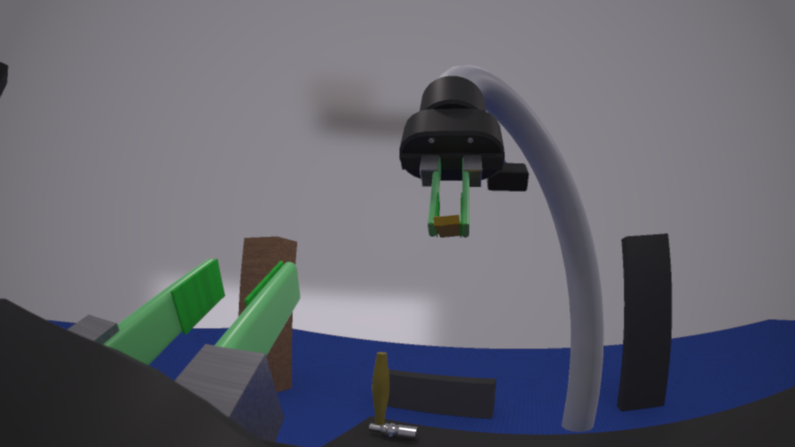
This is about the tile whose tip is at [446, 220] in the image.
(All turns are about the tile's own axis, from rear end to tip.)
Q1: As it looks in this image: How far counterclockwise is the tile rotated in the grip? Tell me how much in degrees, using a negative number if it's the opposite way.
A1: 7

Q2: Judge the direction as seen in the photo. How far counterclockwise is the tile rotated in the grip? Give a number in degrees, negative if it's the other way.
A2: 7
